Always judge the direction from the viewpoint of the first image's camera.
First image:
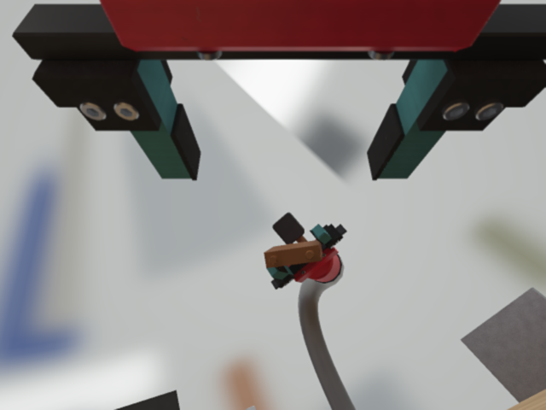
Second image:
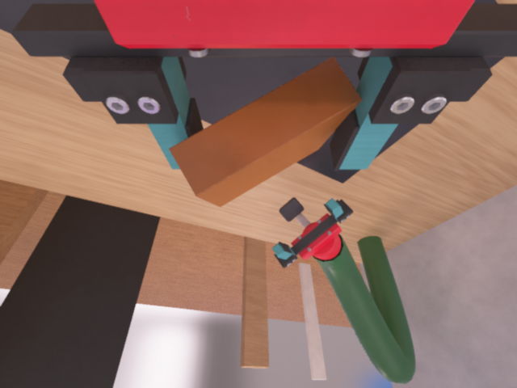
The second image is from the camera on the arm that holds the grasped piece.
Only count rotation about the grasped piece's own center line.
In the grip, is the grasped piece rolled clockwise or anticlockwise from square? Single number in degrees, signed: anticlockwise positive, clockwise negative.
-31
